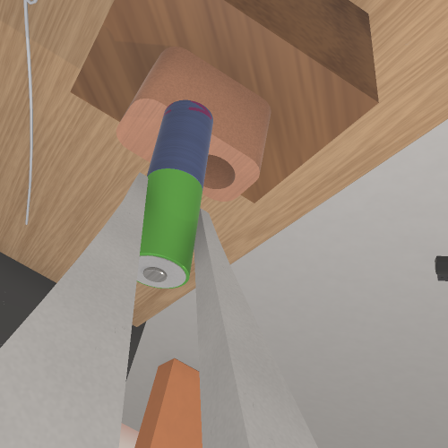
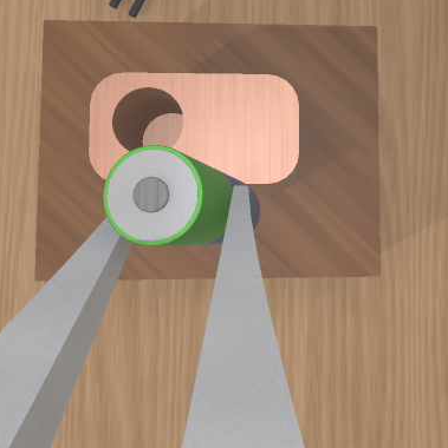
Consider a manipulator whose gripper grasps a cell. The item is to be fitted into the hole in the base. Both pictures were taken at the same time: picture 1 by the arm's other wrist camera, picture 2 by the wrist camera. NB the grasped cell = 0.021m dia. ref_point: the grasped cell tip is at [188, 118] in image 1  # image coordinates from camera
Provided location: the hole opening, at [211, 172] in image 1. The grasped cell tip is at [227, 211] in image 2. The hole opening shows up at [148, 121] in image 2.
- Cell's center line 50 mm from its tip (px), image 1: [167, 218]
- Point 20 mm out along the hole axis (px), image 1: [202, 203]
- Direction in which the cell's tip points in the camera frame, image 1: [0.17, -0.68, 0.72]
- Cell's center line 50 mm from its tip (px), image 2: [181, 201]
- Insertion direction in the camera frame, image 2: [-0.08, 0.09, 0.99]
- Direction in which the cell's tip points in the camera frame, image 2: [0.05, 0.09, 0.99]
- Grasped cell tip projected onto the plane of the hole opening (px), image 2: [230, 212]
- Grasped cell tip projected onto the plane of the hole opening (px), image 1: [194, 103]
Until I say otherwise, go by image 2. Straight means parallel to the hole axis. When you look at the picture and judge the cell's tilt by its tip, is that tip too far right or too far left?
The tip is too far right.
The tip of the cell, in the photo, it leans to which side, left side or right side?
right
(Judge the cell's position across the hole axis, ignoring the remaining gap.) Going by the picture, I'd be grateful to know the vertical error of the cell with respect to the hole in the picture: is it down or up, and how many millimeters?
Down, 31 mm
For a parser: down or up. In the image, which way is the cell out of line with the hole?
down
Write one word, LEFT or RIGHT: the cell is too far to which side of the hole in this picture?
RIGHT
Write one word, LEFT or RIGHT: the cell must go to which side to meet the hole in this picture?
LEFT
